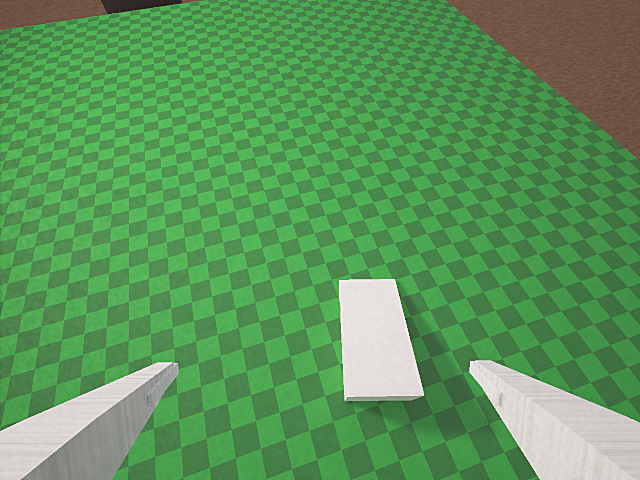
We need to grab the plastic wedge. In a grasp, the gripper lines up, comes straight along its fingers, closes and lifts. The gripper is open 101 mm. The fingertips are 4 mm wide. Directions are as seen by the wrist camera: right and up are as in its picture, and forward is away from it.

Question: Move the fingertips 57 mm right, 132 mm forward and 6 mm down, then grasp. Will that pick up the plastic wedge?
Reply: Yes
